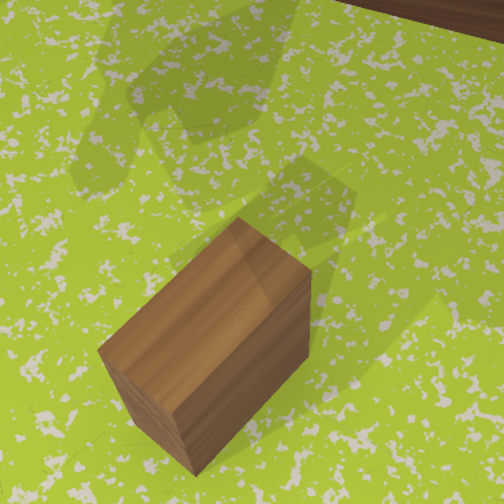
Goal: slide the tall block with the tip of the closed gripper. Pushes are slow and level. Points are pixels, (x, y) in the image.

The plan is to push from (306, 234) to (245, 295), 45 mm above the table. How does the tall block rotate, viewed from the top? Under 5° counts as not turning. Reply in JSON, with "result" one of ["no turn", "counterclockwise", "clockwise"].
{"result": "no turn"}
